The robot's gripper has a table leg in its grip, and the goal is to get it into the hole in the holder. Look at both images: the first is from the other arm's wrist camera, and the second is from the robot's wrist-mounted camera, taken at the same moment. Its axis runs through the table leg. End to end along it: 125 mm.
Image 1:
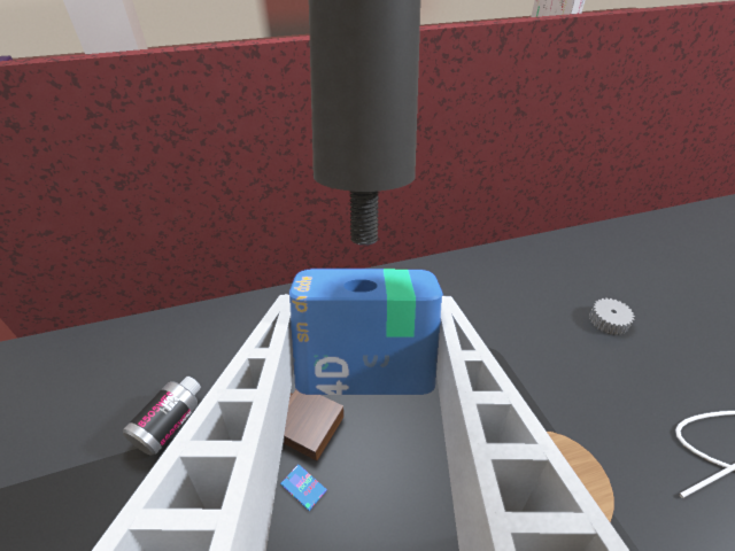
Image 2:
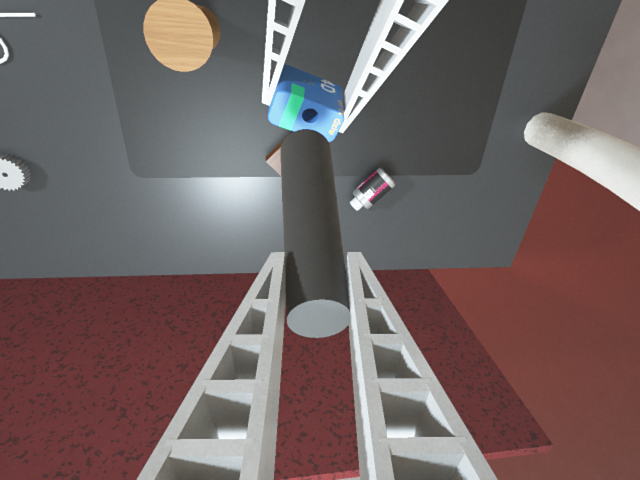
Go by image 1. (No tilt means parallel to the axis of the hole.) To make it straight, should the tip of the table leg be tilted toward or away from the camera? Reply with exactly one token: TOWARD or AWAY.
TOWARD

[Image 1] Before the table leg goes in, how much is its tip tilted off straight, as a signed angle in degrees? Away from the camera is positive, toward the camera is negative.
+8°

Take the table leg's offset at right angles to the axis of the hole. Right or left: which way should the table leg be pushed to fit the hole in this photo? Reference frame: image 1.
It should be pushed to the left.

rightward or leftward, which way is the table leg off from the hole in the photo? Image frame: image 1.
rightward

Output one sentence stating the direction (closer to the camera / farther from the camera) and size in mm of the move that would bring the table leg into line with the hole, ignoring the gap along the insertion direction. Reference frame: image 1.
Move it 6 mm closer to the camera.

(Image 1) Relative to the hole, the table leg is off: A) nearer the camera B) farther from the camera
B
